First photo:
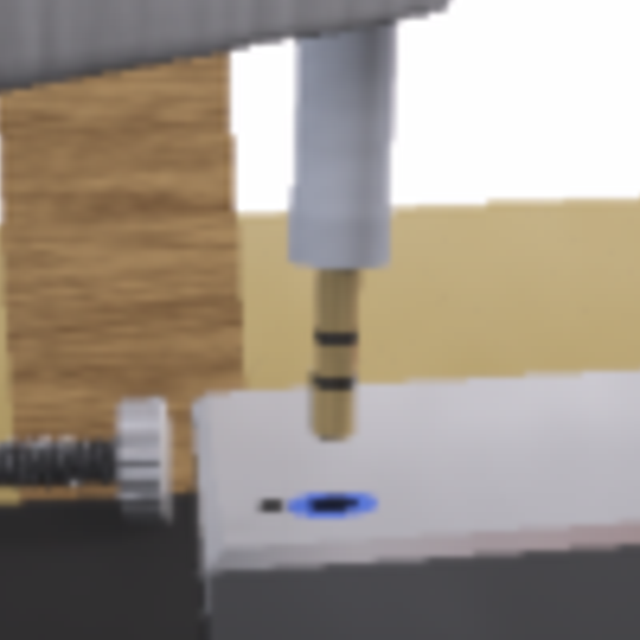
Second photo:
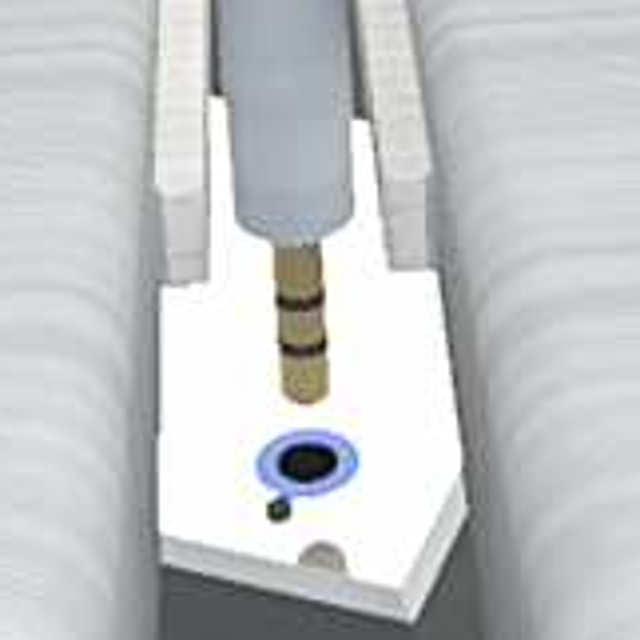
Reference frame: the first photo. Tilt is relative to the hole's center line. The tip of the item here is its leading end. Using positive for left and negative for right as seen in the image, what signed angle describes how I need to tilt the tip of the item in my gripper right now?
-4°
